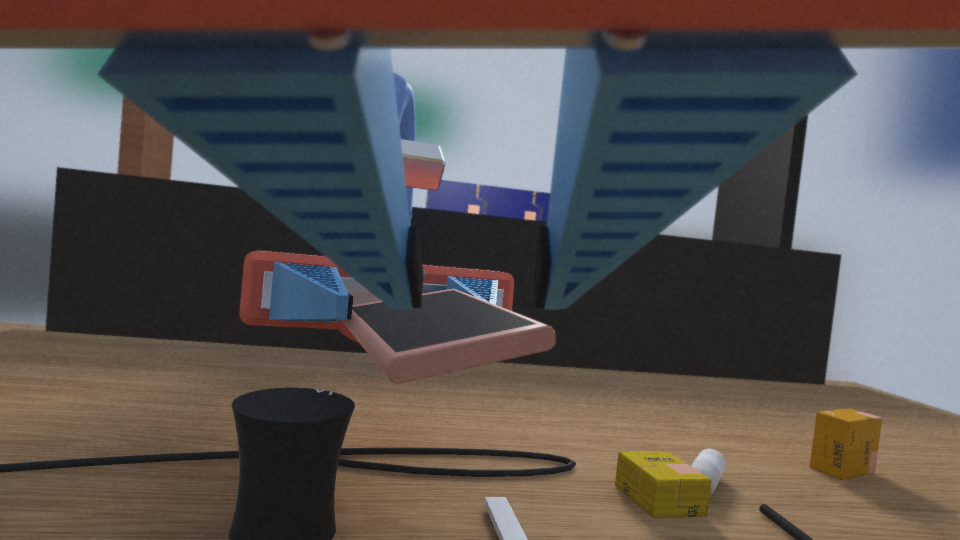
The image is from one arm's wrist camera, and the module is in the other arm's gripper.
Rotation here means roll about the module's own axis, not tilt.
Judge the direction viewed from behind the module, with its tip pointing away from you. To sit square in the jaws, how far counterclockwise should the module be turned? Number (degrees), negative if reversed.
13
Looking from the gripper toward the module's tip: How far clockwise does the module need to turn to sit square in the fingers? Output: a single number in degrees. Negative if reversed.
-13
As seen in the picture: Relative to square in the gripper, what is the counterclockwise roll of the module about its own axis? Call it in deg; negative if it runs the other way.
13
